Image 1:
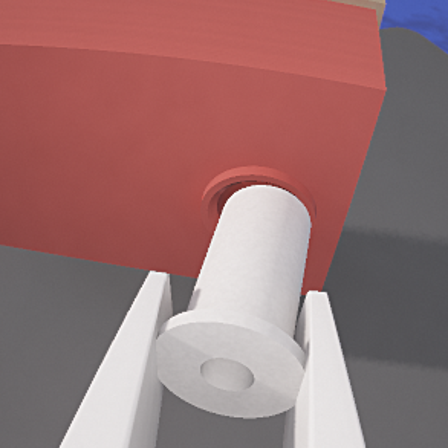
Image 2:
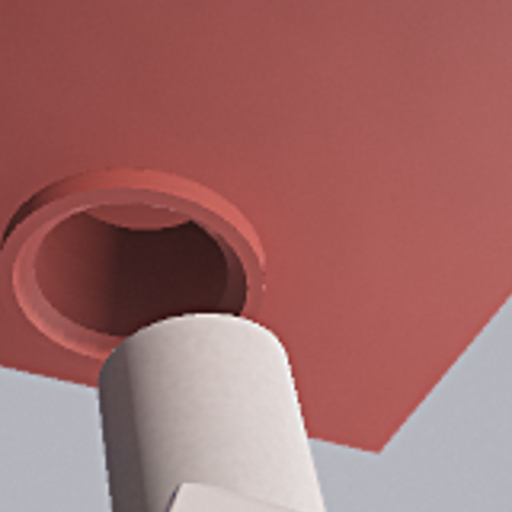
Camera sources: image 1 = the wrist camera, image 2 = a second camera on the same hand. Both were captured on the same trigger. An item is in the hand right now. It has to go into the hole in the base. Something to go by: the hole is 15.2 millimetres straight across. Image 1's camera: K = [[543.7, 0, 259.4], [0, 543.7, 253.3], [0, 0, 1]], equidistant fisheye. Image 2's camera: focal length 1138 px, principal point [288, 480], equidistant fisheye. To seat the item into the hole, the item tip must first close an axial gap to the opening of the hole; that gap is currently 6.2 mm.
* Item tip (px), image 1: [266, 222]
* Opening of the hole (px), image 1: [257, 217]
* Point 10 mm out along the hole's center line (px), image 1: [250, 261]
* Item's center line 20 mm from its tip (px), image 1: [243, 312]
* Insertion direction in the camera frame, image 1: [0.12, -0.77, 0.63]
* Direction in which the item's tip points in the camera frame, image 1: [0.17, -0.65, 0.74]
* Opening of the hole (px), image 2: [129, 288]
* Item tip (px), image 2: [193, 379]
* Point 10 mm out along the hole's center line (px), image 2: [120, 390]
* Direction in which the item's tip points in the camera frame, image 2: [-0.19, -0.82, 0.55]
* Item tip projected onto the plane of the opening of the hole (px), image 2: [195, 319]
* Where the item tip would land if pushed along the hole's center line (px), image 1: [270, 195]

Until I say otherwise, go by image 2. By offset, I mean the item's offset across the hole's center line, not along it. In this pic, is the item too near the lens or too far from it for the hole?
Too far

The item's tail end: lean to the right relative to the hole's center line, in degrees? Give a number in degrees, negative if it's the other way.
9.5

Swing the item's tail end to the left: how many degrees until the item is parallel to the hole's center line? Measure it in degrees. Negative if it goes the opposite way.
9.5

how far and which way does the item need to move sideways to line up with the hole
5.3 mm left

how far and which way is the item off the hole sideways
5.3 mm right
